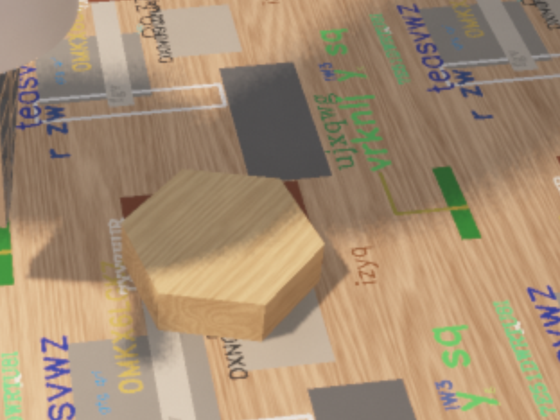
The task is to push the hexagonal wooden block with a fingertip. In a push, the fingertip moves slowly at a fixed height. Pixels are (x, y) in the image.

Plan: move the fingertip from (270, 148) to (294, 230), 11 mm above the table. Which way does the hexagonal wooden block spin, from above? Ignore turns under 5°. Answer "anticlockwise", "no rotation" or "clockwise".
clockwise
